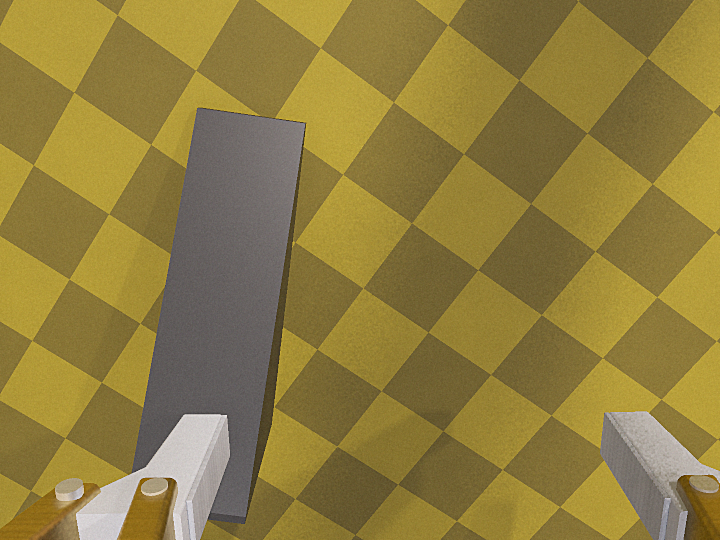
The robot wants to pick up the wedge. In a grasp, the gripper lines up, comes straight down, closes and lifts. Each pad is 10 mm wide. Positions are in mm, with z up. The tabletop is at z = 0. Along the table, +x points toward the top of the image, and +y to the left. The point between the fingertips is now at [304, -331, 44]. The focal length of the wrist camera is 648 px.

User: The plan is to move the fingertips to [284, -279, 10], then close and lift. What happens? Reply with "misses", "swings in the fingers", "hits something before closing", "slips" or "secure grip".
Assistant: secure grip
